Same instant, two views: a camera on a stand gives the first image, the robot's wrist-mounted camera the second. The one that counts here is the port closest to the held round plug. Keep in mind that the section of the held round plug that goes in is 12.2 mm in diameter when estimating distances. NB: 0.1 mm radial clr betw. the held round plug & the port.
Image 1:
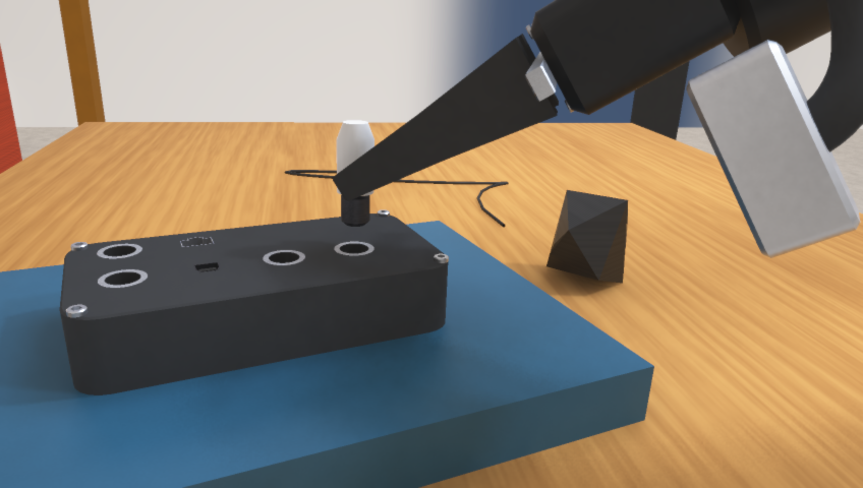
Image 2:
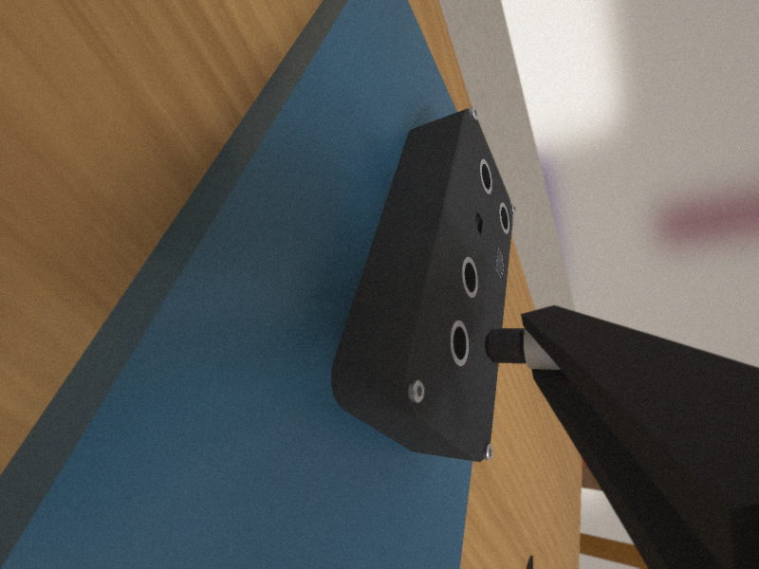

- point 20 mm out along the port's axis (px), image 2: [514, 341]
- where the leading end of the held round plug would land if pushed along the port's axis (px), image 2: [460, 346]
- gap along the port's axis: 10.8 mm
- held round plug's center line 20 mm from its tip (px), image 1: [355, 177]
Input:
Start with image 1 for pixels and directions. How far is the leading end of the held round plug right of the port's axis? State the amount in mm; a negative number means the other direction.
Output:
0.6
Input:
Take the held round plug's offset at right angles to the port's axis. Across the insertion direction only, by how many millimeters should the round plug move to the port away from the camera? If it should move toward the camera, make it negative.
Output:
-1.0 mm
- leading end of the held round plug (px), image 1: [355, 223]
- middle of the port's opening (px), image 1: [354, 248]
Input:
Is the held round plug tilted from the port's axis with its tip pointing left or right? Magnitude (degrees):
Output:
0°
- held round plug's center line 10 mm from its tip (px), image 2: [517, 345]
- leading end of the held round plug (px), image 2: [488, 345]
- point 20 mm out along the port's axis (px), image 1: [353, 203]
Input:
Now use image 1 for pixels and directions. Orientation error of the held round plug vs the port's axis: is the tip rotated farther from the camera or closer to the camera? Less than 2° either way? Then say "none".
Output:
none
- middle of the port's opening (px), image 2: [459, 343]
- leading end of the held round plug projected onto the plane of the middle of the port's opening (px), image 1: [355, 247]
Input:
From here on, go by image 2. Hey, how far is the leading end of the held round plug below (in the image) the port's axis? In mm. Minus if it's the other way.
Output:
1.1
